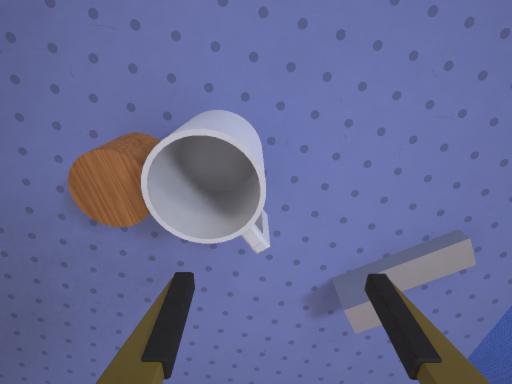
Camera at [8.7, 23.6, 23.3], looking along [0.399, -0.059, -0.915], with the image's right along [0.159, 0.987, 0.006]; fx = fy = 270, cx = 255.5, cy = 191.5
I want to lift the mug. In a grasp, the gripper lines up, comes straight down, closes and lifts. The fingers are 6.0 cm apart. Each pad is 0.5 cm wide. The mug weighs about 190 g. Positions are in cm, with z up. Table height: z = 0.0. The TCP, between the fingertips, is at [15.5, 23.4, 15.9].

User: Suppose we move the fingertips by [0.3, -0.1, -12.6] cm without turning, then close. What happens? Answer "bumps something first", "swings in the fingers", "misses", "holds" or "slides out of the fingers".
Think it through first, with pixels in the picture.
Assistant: Open fingertips: [226, 169] and [303, 170]
Their height above the table: 3.3 cm
Way in: clear.
The fingers overlap it by 4.9 cm from their tips.
Width at the pads: 0.3 cm
Once gripped, the pads press on it head-on.
Weight: about 190 g
Center of mass: [219, 172], 3.2 cm horizontally from the middle of where it's gripped
The pads can hold that.
Answer: holds

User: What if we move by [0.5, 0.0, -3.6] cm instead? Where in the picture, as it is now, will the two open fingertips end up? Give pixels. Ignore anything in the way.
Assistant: [211, 235] and [336, 236]

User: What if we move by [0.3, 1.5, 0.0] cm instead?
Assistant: [237, 281] and [407, 283]

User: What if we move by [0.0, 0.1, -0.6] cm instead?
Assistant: [201, 267] and [362, 268]

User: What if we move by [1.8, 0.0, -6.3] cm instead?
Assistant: [223, 229] and [325, 230]
